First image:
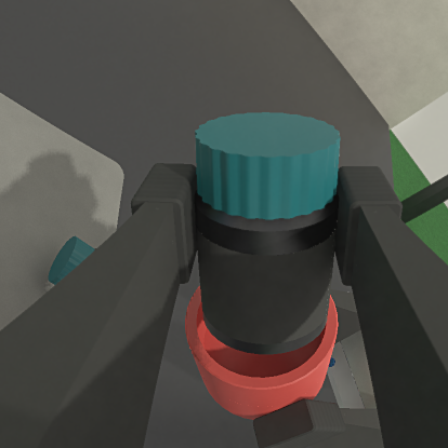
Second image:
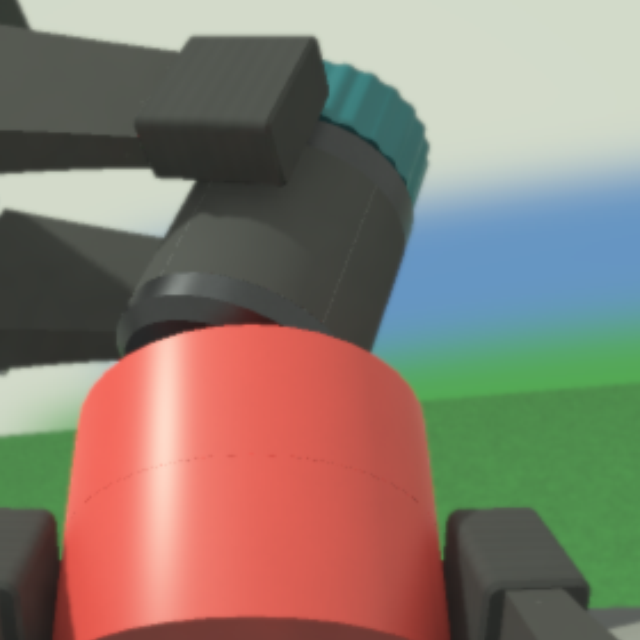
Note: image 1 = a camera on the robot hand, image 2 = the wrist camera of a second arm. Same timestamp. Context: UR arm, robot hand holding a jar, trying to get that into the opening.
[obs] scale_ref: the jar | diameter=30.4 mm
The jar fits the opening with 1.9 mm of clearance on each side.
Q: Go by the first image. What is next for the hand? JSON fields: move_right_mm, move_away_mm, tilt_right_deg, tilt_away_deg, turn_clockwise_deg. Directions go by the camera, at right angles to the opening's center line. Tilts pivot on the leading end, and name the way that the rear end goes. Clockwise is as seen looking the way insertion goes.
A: {"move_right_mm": -1.0, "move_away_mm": 3.1, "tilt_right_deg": -2, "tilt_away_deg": -20, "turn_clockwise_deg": 0}
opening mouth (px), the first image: [261, 318]
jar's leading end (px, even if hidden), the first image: [265, 316]
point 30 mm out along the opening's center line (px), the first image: [257, 252]
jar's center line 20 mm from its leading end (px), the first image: [265, 250]
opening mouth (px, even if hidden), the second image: [251, 439]
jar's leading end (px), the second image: [224, 391]
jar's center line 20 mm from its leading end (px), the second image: [277, 270]
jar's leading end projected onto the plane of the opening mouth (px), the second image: [223, 436]
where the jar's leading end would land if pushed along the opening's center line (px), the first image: [265, 328]
